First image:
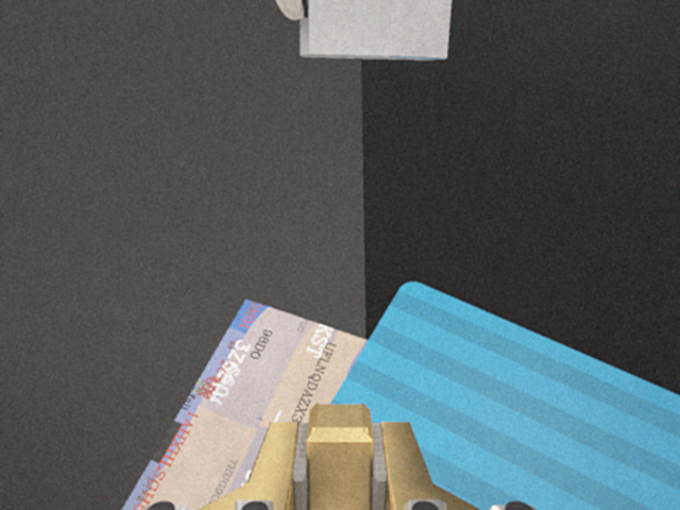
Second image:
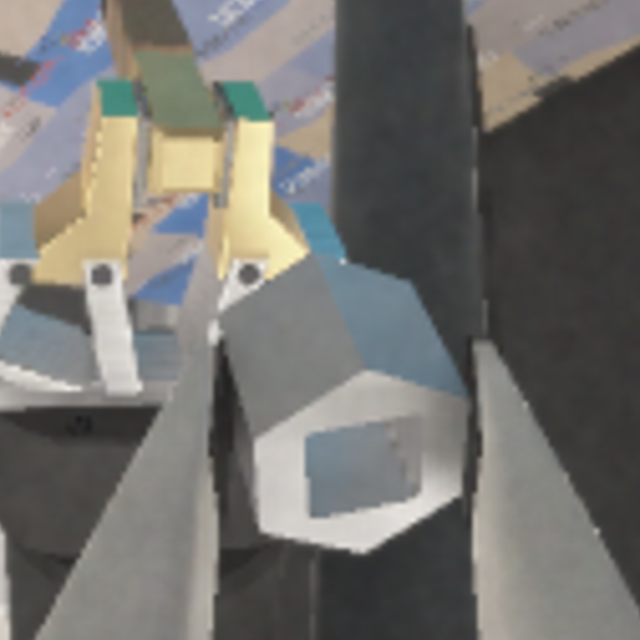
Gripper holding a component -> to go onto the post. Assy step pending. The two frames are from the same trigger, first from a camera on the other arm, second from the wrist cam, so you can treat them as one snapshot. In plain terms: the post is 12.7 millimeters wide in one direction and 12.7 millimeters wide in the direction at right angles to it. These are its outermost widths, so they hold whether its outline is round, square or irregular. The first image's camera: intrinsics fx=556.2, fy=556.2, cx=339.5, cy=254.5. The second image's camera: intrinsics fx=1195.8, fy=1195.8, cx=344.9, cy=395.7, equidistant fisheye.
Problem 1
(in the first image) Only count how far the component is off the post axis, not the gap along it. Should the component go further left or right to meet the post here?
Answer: left

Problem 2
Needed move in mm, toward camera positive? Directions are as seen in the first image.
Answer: 6 mm

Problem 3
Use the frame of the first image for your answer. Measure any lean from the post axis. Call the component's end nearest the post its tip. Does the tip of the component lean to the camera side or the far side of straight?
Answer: It leans to the far side, by 5°.

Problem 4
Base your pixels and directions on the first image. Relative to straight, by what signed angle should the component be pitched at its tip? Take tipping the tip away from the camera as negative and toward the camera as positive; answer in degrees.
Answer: +5°

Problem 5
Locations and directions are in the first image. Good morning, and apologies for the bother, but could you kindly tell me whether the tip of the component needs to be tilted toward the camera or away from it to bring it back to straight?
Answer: Toward
